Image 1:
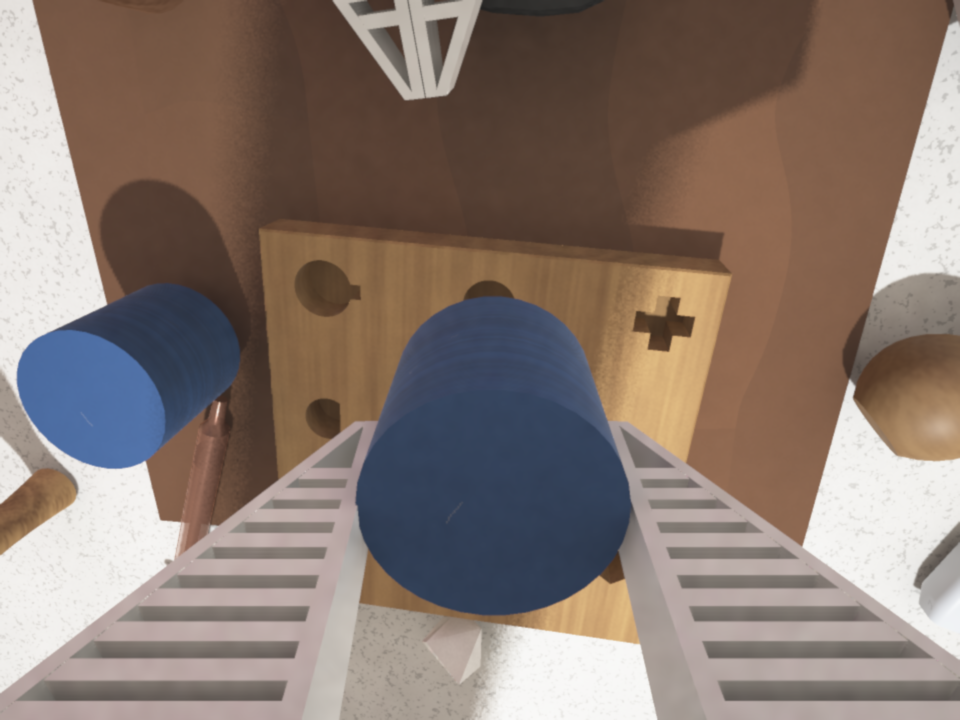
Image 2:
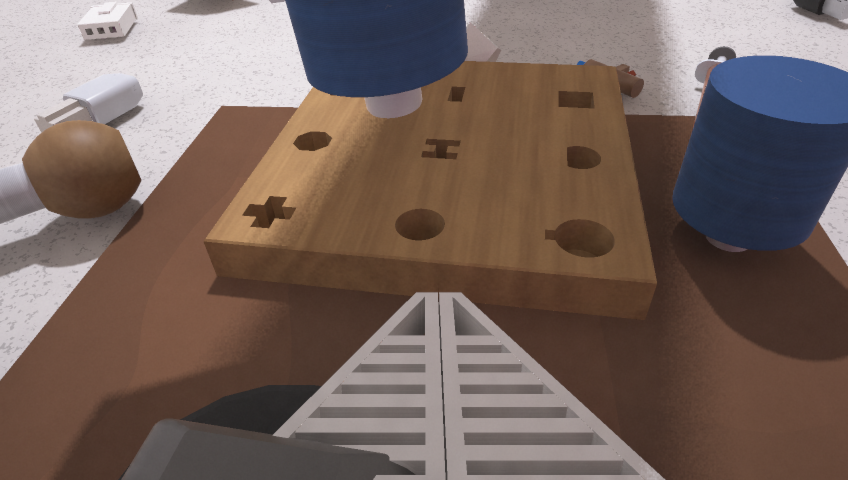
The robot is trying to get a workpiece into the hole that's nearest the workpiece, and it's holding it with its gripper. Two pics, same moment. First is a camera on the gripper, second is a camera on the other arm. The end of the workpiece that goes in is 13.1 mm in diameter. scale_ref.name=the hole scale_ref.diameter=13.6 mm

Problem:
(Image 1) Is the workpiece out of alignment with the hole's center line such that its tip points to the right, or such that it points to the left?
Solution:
left
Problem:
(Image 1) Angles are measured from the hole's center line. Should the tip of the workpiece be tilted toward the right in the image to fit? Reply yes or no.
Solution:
yes
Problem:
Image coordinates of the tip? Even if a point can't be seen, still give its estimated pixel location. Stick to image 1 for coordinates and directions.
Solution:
[493, 365]
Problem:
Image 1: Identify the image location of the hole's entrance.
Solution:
[489, 306]
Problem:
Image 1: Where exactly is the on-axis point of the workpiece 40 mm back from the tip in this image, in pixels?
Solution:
[492, 479]
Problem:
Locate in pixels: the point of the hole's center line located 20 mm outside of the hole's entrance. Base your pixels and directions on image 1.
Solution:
[479, 334]
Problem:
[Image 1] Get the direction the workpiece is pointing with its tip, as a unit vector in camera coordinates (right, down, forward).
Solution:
[0.03, -0.40, 0.91]
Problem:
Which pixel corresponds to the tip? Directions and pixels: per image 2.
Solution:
[394, 104]
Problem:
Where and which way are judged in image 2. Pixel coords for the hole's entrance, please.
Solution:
[419, 224]
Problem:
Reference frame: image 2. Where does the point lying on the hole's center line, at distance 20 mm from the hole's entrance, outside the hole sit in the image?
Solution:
[416, 161]
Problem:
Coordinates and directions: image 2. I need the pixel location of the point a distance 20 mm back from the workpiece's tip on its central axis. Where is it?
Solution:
[379, 18]
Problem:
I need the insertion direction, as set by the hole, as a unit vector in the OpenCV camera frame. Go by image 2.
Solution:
[0.04, 0.75, 0.66]
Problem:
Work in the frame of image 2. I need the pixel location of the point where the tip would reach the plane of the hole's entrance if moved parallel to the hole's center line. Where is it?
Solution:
[403, 221]
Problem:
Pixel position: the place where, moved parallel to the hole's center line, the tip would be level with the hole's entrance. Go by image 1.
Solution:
[506, 309]
